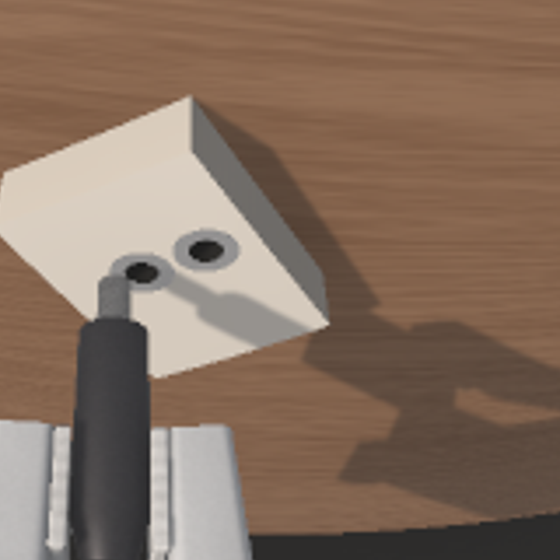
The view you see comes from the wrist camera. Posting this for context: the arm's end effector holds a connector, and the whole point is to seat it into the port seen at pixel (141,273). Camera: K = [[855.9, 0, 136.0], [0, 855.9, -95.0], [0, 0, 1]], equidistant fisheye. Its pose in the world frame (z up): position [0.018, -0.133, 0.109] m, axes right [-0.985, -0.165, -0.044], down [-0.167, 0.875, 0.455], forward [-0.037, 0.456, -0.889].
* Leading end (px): (115, 280)
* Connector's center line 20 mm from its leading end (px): (112, 383)
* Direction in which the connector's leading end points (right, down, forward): [0.00, -0.49, 0.87]
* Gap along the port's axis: 6.4 mm
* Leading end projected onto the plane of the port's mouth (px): (117, 251)
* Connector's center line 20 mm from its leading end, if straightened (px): (106, 381)
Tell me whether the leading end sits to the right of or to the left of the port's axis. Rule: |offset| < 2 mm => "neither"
Left
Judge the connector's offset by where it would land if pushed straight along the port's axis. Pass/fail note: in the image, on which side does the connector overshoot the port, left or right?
Left
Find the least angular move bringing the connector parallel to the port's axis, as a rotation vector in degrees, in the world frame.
[2, 3, 0]
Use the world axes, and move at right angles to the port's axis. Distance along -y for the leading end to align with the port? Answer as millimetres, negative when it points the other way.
-5.0
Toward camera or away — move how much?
5.6 mm away from the camera.
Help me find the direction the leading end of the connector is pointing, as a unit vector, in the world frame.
[0.05, -0.03, -1.00]
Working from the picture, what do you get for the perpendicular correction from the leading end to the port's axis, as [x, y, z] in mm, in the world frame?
[-5.1, 5.0, 0.0]
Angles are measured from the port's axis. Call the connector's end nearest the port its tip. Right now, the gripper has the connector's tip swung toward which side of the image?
Left
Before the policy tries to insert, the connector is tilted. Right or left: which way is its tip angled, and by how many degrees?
Left, 2 degrees
